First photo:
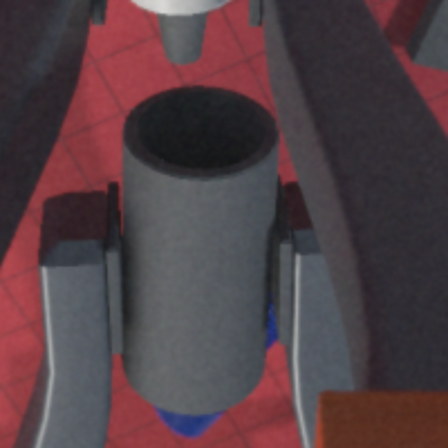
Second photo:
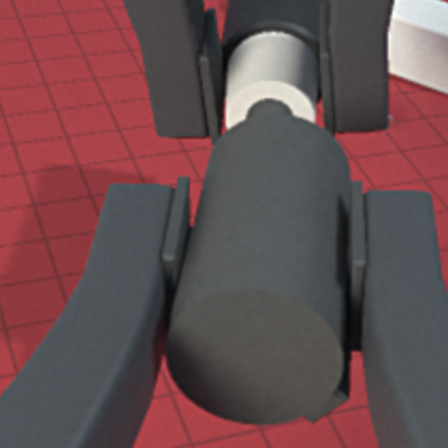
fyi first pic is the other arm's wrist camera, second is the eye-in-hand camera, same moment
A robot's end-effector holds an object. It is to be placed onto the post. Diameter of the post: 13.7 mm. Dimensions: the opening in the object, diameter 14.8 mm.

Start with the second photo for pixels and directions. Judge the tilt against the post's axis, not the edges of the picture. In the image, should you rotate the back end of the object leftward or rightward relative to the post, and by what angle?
Rightward, 2°
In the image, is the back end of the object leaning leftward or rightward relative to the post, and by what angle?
Leftward, 2°
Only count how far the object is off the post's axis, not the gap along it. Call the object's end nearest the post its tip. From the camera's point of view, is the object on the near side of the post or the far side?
The near side.
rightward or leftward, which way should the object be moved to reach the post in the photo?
leftward
